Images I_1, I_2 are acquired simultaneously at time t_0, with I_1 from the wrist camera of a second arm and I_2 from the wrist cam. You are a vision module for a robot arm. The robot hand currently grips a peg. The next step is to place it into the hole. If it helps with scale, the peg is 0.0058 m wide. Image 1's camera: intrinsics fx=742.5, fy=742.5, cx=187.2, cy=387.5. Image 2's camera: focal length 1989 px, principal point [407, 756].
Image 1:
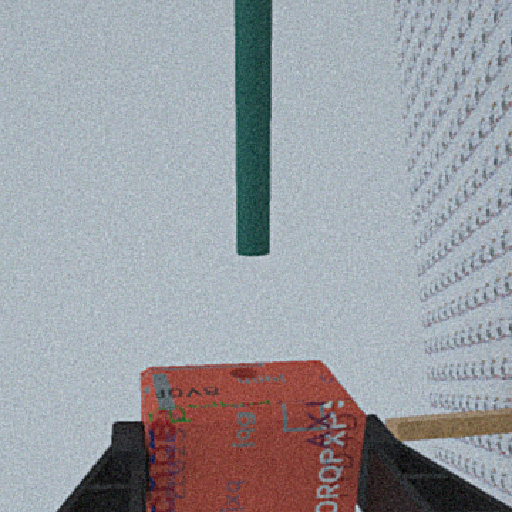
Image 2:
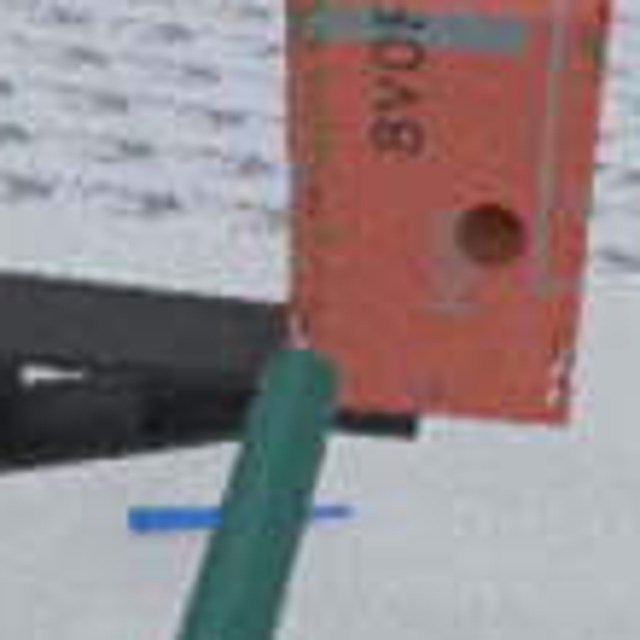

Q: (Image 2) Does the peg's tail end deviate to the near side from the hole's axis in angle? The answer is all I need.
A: yes
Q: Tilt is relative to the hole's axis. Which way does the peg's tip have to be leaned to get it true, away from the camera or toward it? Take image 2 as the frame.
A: Toward
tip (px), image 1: [253, 252]
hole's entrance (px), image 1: [244, 373]
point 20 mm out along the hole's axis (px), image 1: [248, 277]
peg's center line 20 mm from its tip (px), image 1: [253, 131]
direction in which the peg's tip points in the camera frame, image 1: [0.03, 0.92, 0.39]
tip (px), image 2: [302, 383]
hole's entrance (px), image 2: [491, 236]
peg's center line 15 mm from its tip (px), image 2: [268, 495]
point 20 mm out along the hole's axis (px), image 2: [467, 364]
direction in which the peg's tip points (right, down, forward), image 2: [0.11, -0.65, 0.75]
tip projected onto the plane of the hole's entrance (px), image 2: [354, 205]
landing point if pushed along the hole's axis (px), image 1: [247, 396]
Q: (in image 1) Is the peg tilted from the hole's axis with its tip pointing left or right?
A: right
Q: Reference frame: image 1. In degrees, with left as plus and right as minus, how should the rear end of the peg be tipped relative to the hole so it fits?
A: -2.2°
